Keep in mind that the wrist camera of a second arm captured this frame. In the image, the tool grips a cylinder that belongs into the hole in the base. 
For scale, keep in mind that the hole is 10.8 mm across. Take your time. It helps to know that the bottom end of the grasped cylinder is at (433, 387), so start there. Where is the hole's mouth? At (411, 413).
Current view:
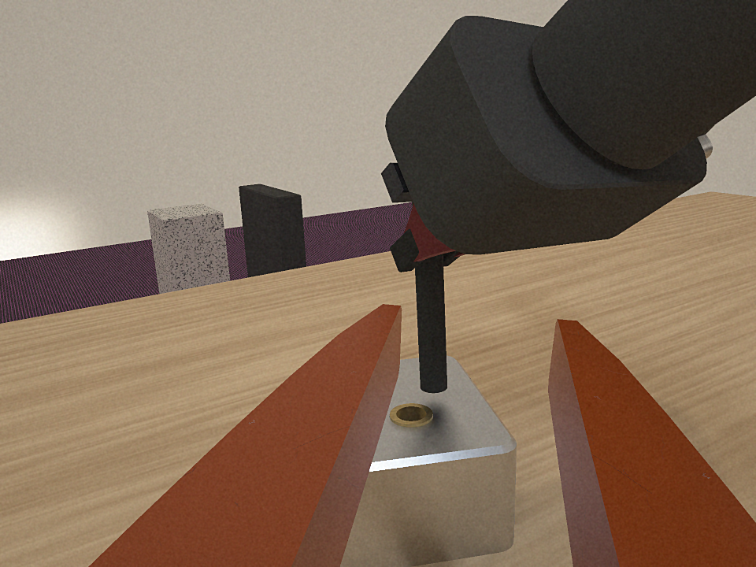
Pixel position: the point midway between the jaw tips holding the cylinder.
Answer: (419, 257)
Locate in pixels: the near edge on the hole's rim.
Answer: (411, 421)
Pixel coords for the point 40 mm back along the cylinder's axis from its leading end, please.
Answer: (429, 284)
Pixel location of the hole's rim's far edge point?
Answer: (411, 406)
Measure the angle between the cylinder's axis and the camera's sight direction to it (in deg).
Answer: 65 degrees
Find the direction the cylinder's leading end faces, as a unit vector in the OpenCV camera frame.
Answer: [0.06, 0.96, 0.26]
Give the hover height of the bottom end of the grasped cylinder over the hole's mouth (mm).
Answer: 3.9 mm
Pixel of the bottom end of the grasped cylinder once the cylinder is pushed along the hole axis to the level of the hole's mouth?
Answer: (434, 396)
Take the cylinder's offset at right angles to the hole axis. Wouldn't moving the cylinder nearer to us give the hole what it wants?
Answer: Yes
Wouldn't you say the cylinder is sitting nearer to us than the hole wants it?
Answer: No
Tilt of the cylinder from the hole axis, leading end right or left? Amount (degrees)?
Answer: right, 1 degree
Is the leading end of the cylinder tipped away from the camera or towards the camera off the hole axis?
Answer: towards
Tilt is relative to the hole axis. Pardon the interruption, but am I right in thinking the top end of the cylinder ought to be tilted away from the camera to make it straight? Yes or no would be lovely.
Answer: No
